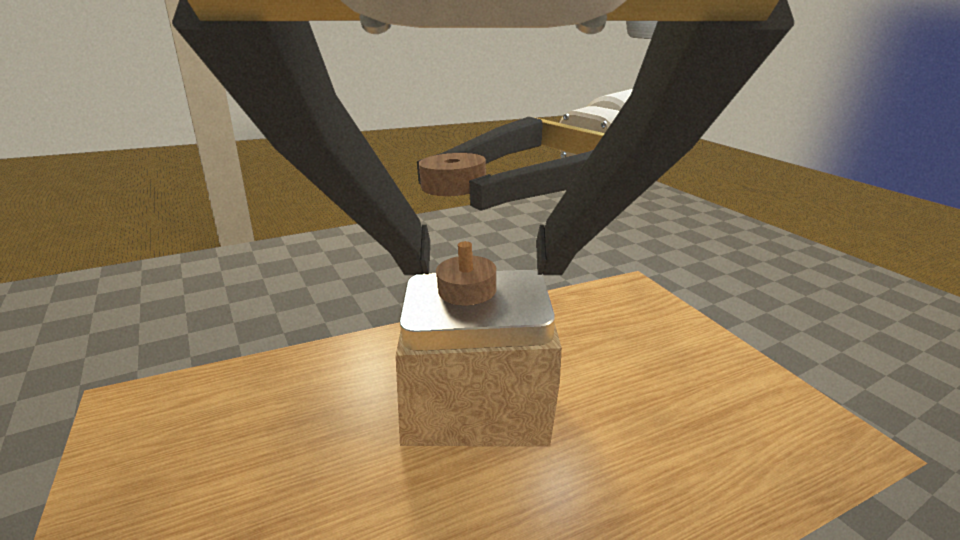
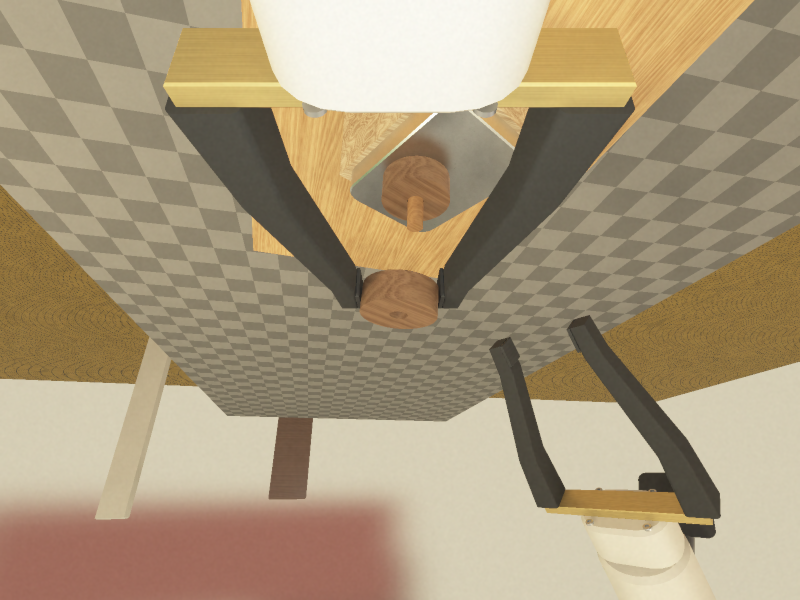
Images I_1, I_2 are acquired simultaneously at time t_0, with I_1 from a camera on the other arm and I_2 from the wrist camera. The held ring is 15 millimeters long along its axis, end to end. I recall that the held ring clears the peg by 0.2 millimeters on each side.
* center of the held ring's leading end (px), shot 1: [453, 186]
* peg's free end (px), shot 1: [464, 244]
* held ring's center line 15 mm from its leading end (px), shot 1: [452, 161]
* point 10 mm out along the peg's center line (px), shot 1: [463, 229]
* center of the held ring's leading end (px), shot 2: [400, 287]
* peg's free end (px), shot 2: [414, 227]
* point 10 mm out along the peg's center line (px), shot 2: [414, 243]
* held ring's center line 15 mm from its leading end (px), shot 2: [398, 314]
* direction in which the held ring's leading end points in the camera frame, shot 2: [0.08, -0.91, 0.41]
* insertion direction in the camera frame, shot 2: [0.04, -0.91, 0.40]
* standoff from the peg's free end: 36 mm
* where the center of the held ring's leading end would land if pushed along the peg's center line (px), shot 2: [403, 227]
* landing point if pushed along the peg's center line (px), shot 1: [457, 241]

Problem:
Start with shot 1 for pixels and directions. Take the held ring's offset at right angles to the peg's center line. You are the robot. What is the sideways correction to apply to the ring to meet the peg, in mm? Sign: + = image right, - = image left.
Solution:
+5 mm

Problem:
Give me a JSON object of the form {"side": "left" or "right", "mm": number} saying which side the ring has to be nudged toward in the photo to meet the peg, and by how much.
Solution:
{"side": "right", "mm": 5}

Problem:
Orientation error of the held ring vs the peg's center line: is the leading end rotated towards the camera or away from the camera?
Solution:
towards

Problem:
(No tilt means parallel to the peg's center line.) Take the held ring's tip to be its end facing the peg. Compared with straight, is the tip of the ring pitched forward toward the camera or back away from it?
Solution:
The tip is pitched forward toward the camera.

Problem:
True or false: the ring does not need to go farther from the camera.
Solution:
True

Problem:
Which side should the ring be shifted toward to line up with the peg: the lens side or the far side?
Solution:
the lens side
